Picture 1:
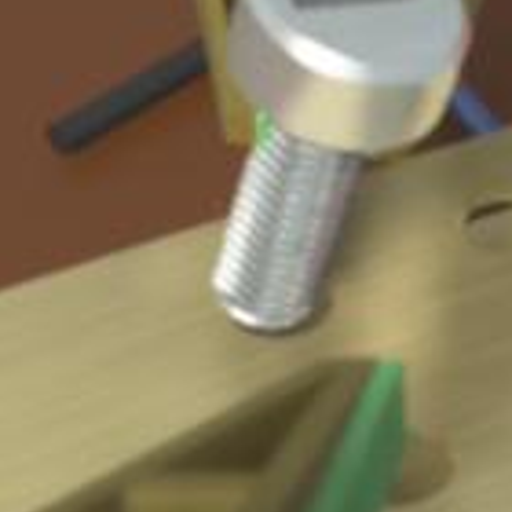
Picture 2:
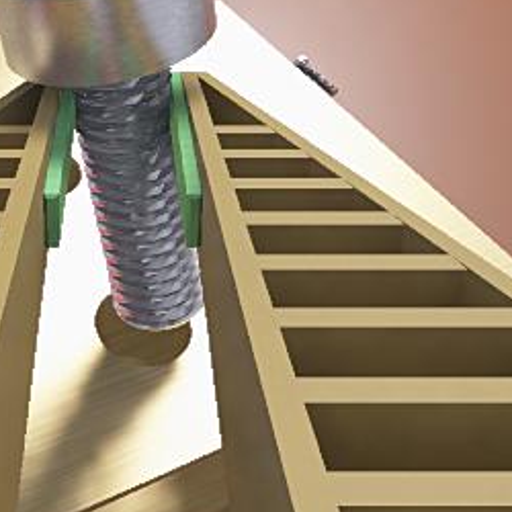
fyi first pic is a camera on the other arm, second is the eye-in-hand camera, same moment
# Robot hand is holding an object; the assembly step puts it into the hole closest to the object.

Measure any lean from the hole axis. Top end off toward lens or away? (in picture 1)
toward
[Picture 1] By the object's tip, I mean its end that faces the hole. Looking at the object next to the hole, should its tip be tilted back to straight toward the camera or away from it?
Its tip should be tilted back toward the camera.
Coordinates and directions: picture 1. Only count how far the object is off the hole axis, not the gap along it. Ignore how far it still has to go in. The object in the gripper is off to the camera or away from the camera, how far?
To the camera, 1 mm.
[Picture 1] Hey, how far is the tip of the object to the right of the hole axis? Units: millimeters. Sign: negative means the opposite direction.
-3
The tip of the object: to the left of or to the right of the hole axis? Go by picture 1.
Left
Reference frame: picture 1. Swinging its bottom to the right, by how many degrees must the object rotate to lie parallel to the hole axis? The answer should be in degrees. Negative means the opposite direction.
16.3
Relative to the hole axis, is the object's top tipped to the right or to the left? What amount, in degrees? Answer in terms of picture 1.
Right, 16.3 degrees
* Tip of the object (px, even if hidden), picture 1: (262, 289)
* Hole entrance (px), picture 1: (281, 302)
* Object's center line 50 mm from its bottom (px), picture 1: (341, 56)
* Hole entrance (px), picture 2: (143, 324)
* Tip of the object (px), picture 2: (161, 298)
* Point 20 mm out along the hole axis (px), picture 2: (163, 235)
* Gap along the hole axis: 4 mm
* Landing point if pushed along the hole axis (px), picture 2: (156, 316)
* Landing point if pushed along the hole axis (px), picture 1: (265, 310)
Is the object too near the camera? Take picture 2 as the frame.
No
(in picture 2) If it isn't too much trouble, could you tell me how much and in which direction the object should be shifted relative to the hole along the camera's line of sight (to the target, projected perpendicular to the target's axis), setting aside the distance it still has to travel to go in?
2 mm toward the camera
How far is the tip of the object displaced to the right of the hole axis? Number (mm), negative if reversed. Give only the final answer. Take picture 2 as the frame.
2
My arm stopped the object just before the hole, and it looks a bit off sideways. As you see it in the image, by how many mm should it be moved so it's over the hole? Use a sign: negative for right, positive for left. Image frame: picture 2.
+2 mm
